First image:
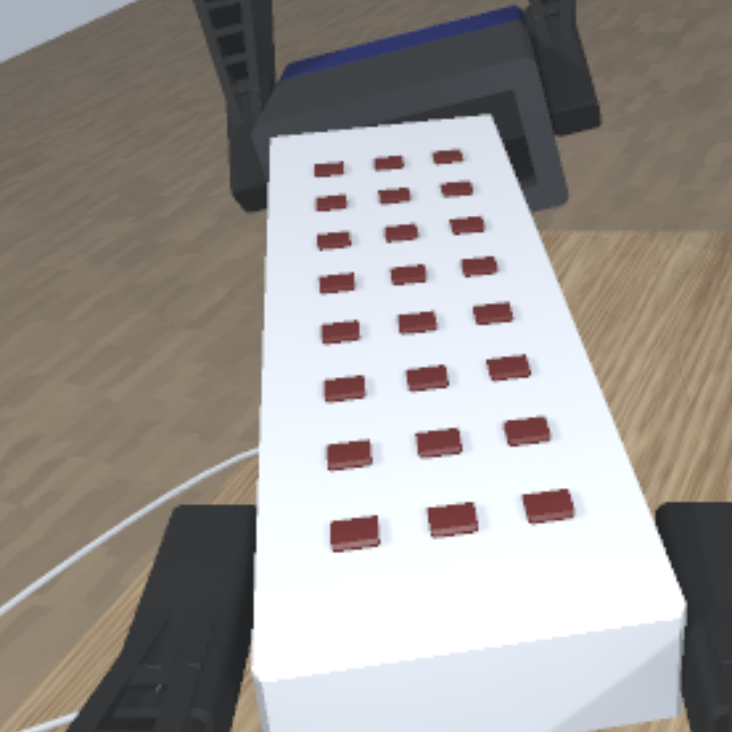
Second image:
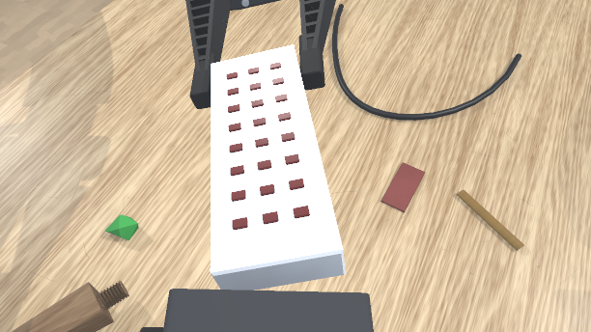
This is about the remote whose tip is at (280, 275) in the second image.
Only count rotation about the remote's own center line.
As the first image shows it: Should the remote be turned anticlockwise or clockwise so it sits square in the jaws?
Clockwise
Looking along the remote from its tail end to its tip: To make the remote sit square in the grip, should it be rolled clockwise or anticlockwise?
Clockwise
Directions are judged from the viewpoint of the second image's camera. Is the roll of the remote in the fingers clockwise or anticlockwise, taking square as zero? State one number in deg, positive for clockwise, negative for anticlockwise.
2.8
